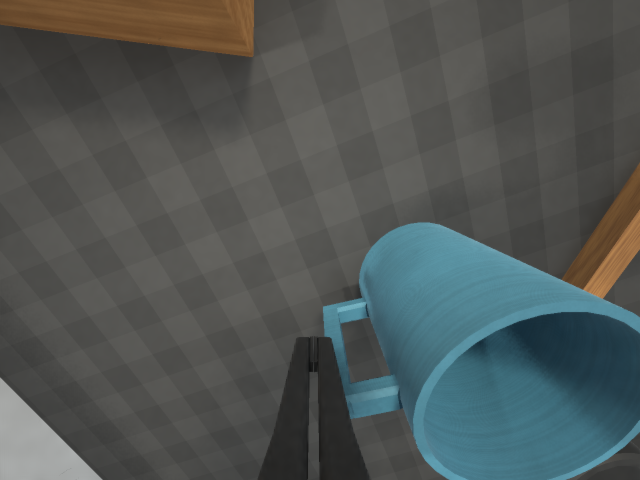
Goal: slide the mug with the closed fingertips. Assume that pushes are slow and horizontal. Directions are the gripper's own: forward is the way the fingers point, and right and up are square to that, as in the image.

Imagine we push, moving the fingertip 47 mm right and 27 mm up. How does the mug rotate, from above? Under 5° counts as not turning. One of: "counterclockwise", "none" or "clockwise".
clockwise
